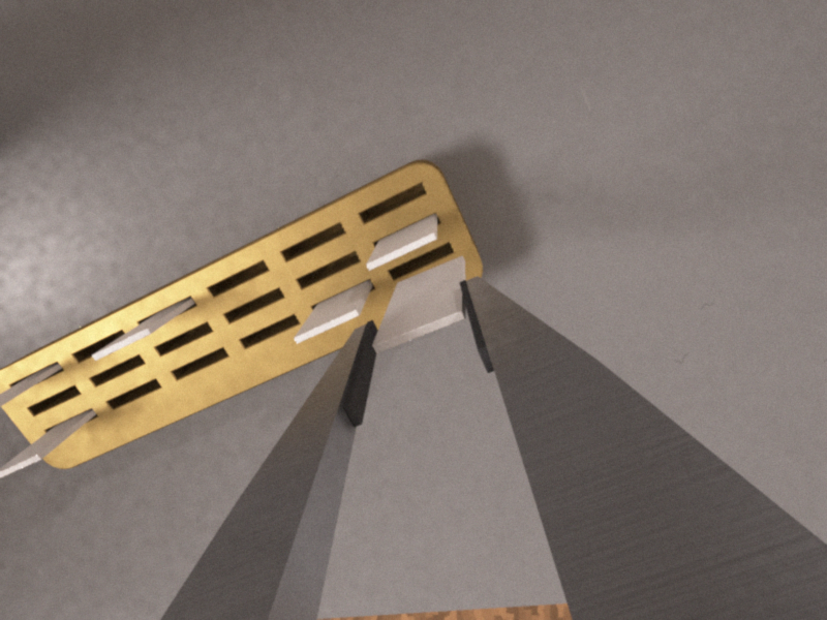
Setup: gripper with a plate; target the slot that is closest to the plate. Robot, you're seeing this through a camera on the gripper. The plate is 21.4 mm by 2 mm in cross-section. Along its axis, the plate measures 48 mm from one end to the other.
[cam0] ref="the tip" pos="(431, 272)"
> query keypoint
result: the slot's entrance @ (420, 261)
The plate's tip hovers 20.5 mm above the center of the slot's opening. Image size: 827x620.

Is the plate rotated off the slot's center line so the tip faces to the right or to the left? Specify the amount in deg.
3° right
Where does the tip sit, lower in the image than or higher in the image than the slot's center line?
higher
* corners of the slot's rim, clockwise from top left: (388, 271), (449, 242), (454, 252), (393, 280)
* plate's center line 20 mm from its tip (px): (426, 292)
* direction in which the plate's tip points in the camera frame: [0.09, -0.34, 0.94]
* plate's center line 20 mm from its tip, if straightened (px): (429, 291)
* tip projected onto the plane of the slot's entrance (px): (431, 256)
